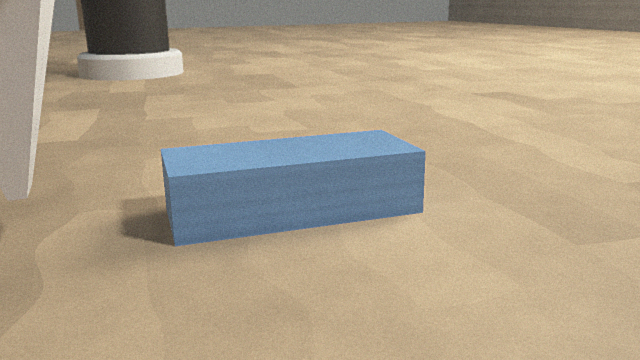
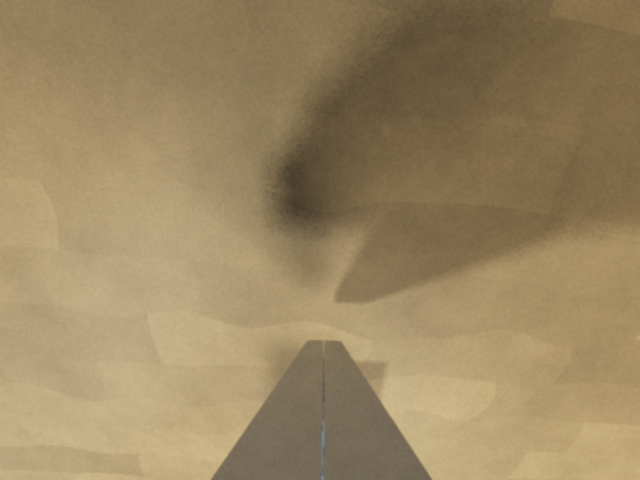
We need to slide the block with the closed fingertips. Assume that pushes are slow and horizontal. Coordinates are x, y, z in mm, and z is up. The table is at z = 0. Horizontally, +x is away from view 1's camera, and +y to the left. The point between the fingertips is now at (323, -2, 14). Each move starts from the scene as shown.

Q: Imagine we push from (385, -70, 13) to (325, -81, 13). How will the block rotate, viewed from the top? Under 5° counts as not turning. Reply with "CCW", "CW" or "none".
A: CW

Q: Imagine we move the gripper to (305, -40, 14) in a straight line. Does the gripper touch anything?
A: No.

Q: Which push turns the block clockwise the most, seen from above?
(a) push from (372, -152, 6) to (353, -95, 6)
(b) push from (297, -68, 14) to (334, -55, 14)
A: (b)

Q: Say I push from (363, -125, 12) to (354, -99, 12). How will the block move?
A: It slides along with almost no turn.

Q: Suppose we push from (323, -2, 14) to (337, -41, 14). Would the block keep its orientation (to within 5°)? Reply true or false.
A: true

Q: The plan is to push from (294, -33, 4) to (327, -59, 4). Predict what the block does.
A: It slides, and turns clockwise by about 20° (seen from above).

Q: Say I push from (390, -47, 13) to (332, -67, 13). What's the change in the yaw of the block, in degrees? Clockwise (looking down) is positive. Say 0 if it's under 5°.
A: -44

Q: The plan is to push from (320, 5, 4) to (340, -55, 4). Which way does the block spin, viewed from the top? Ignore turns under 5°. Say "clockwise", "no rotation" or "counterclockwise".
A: no rotation

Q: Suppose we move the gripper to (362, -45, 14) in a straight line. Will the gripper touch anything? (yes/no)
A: yes

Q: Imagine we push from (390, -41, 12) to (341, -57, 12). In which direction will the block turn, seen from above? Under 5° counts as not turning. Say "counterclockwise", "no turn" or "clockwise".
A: counterclockwise

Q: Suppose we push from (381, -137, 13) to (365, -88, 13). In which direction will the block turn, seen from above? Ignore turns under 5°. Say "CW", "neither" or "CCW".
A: CCW

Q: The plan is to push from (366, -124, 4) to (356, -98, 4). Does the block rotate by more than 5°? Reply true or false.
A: false

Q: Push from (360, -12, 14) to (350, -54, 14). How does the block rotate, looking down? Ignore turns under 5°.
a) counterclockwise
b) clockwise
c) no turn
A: a

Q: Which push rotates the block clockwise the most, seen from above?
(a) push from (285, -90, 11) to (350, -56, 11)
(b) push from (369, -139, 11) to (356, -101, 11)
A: (a)
